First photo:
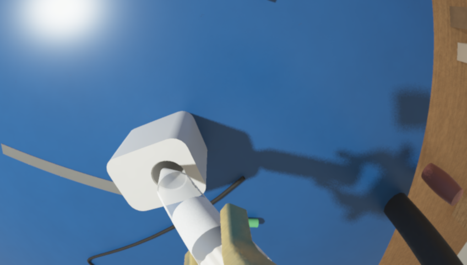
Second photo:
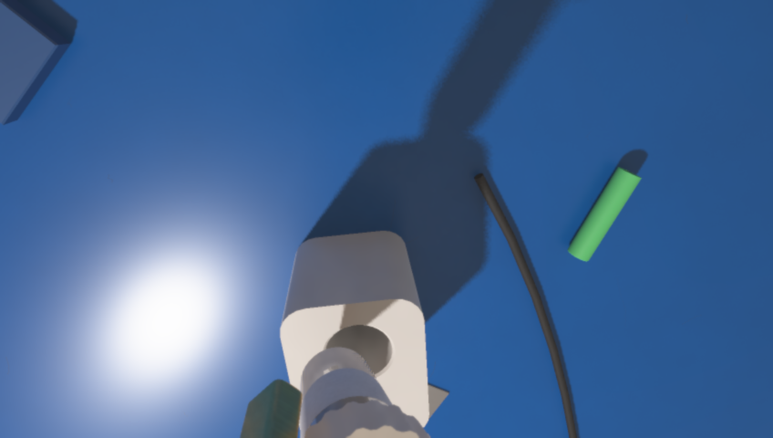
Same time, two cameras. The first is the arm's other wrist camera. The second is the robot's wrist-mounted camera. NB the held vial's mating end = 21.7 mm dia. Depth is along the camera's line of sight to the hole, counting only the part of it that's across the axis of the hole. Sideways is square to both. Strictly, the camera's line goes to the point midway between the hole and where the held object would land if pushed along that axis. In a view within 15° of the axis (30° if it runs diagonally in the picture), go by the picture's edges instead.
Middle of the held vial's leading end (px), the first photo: (164, 171)
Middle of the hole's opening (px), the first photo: (168, 176)
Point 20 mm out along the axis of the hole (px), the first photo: (164, 194)
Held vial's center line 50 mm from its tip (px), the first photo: (197, 220)
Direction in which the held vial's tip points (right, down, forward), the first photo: [-0.54, -0.35, 0.76]
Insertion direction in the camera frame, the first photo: [-0.08, -0.41, 0.91]
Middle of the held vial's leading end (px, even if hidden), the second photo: (331, 367)
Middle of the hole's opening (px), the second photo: (359, 354)
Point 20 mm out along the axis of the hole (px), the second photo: (360, 396)
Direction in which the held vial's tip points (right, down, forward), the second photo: [-0.19, 0.06, 0.98]
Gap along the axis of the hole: 9 mm
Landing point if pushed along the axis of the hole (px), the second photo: (332, 350)
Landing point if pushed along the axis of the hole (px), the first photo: (166, 164)
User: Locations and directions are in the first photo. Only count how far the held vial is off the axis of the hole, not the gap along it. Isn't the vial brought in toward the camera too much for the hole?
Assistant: Yes
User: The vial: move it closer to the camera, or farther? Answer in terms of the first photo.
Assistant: Farther
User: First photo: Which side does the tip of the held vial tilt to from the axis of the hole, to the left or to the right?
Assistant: Left
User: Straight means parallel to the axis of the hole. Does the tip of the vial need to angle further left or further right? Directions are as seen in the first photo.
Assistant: Further right
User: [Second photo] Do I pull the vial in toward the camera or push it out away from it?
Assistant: Push it out away from the camera, 2 mm.
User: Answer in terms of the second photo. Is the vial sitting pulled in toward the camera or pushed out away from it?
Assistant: Pulled in toward the camera, 2 mm.
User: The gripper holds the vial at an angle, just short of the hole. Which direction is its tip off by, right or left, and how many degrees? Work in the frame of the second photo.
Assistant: Left, 6 degrees
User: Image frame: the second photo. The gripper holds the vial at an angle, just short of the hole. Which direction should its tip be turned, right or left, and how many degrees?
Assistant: Right, 6 degrees
